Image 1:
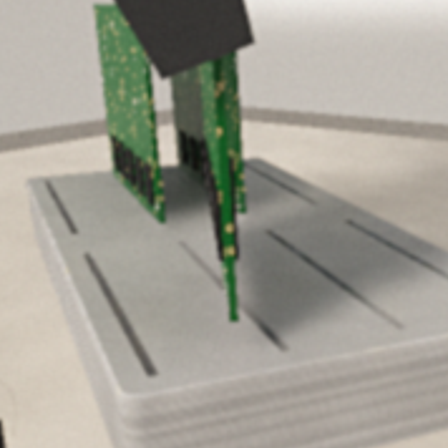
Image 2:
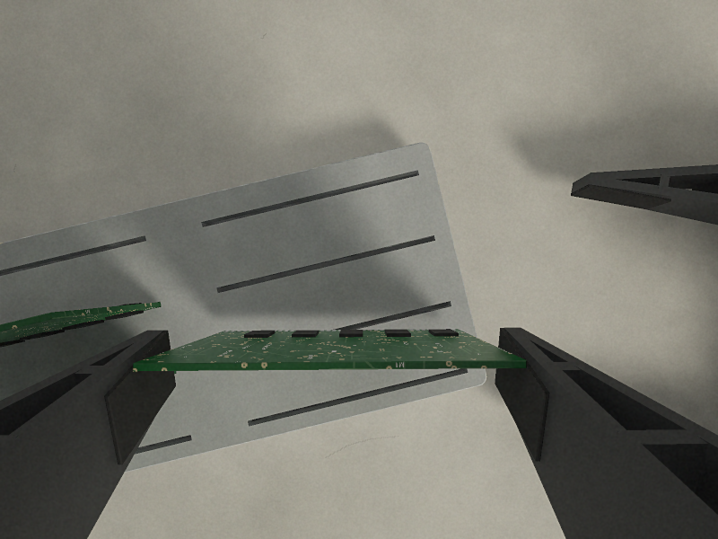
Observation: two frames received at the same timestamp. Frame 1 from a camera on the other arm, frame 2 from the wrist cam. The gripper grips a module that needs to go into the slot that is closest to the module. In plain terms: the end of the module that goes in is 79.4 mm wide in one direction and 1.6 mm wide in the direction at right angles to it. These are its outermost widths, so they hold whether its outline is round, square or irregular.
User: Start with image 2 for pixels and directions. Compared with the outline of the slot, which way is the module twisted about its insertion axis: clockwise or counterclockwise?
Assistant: It's twisted clockwise.
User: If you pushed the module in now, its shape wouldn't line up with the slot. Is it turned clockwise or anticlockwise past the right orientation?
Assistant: It's turned clockwise past it.
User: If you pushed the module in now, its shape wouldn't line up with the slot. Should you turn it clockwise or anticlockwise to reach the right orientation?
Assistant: Turn it anticlockwise.
